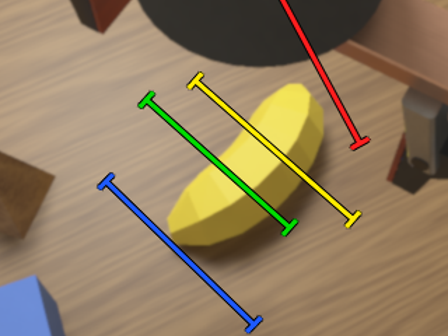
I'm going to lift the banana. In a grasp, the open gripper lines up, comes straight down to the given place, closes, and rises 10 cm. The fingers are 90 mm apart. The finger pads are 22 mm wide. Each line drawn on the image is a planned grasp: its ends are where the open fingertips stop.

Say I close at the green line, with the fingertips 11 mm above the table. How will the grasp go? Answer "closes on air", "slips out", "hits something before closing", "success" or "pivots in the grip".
success
